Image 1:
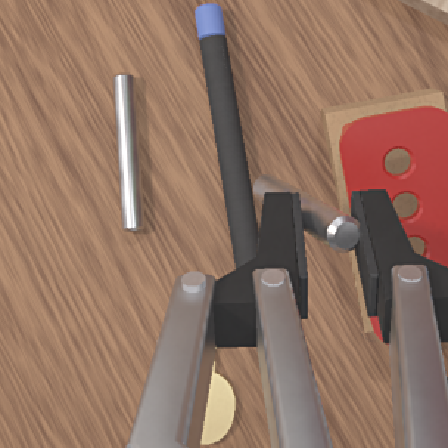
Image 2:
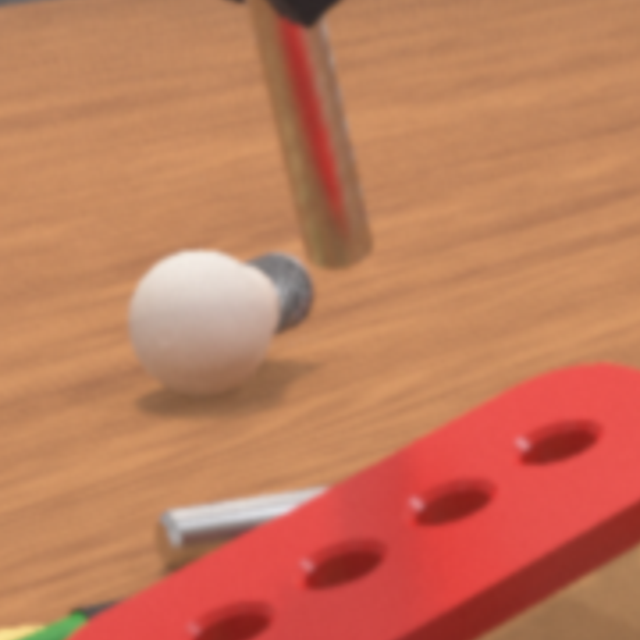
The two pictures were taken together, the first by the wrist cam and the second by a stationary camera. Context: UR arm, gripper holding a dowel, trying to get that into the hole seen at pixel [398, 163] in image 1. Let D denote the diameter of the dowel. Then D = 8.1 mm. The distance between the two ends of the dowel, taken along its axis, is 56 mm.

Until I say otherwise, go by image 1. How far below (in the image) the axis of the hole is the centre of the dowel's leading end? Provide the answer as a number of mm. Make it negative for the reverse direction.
4.6

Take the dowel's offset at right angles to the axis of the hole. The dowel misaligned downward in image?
Yes

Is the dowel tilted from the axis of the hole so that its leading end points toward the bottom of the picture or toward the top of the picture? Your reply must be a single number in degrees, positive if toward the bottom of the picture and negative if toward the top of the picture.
1

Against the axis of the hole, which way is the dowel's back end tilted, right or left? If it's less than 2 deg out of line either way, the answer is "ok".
right

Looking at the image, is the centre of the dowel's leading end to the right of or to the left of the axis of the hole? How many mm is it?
left, 40.3 mm

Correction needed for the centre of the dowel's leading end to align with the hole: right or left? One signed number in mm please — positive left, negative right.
-40.3
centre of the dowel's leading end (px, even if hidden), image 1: [265, 187]
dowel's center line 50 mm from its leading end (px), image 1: [336, 229]
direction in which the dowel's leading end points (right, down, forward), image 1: [-0.30, -0.07, 0.95]
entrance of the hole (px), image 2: [556, 442]
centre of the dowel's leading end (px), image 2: [341, 255]
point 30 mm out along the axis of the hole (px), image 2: [467, 181]
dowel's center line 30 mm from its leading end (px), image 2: [292, 40]
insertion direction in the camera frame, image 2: [0.34, 0.92, 0.20]
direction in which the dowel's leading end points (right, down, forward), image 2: [0.24, 0.84, 0.48]
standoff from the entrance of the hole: 13.8 mm
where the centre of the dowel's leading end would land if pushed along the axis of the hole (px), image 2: [378, 361]
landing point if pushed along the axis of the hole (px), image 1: [265, 178]
